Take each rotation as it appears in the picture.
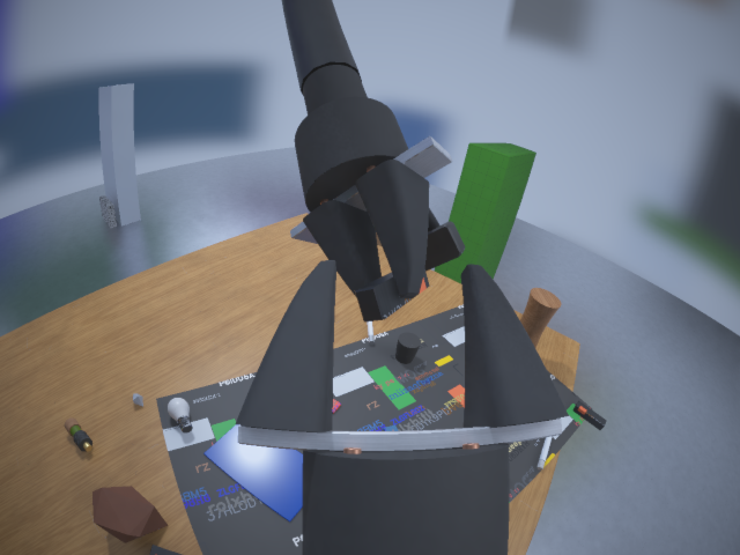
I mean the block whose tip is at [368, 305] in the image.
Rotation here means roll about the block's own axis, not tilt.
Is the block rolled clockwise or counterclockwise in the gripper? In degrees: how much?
12° clockwise
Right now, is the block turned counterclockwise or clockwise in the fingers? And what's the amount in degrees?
12° clockwise
